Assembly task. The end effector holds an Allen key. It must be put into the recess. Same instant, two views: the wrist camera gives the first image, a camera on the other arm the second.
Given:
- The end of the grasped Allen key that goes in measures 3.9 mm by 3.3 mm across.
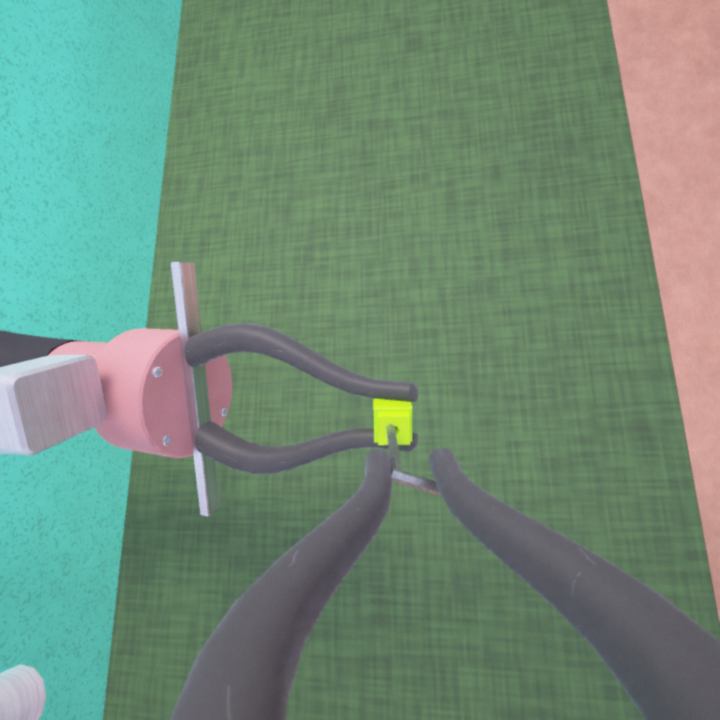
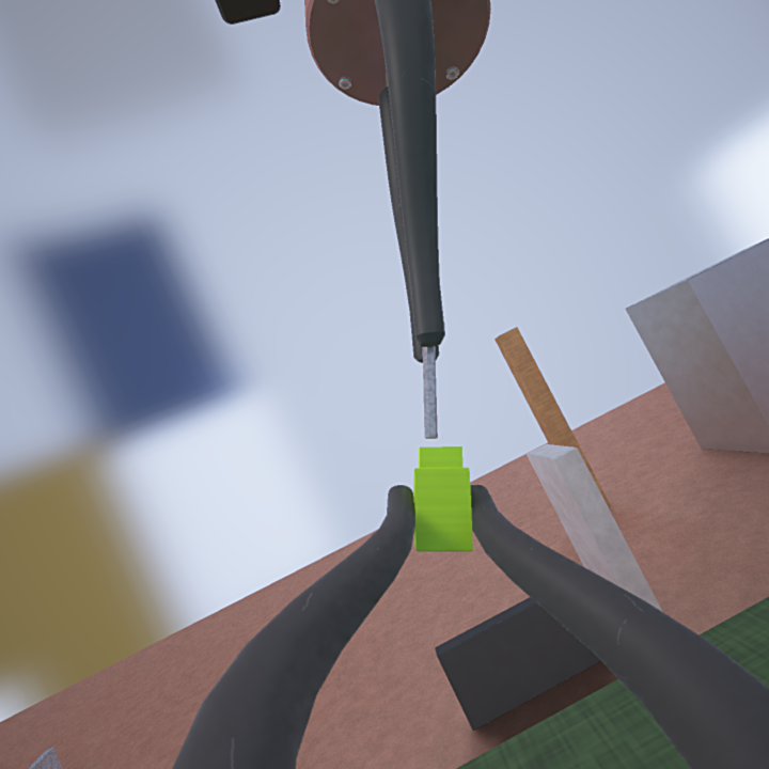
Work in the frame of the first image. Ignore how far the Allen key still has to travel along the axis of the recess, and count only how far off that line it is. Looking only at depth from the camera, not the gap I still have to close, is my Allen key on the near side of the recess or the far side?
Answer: It's on the near side.
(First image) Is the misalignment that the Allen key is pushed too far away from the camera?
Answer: No
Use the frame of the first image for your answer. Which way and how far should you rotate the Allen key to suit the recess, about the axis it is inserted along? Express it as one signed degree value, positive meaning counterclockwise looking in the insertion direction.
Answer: +20.1°
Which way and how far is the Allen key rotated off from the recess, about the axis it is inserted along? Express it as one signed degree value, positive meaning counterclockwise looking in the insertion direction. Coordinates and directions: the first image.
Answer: -20.1°
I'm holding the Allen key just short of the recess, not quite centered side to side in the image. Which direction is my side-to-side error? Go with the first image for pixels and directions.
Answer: Leftward.
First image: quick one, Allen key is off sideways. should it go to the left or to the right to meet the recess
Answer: to the right
